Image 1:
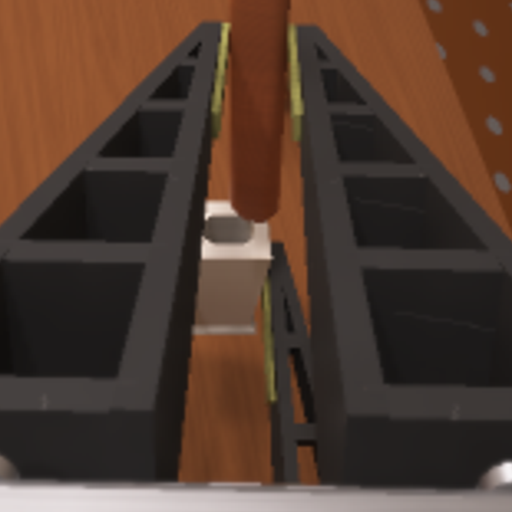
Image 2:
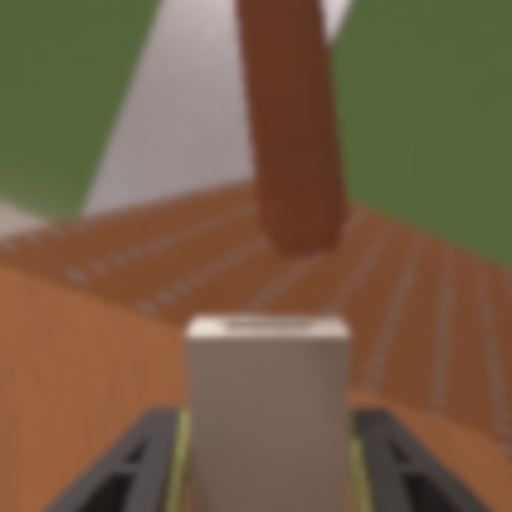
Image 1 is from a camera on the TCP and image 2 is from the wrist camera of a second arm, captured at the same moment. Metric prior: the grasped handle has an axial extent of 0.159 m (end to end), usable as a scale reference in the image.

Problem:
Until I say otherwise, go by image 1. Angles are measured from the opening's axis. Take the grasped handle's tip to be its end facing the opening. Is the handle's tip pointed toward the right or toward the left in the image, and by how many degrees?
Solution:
Toward the right, 8°
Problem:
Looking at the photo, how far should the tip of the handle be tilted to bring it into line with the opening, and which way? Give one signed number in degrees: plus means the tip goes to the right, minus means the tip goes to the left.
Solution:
-8°
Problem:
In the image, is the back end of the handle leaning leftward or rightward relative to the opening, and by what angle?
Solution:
Leftward, 8°
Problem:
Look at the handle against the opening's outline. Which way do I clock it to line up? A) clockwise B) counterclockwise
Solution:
B
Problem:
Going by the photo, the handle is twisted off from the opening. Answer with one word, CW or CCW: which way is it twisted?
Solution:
CW
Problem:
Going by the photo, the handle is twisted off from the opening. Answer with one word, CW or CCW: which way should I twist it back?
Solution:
CCW
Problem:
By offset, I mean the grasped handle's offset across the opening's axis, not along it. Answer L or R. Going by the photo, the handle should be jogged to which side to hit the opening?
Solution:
L
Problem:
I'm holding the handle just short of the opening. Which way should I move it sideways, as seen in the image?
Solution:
Left.
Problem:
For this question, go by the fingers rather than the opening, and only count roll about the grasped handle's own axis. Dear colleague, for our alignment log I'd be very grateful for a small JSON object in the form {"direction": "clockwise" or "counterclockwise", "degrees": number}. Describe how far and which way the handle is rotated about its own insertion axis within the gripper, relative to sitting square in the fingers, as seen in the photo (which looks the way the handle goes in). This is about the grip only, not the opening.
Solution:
{"direction": "clockwise", "degrees": 11}
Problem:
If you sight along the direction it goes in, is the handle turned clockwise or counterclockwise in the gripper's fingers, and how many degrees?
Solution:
Clockwise, 11 degrees
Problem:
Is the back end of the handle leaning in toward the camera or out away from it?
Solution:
away
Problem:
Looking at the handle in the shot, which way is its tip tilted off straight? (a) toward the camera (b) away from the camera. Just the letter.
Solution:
a
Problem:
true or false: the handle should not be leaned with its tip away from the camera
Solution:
false
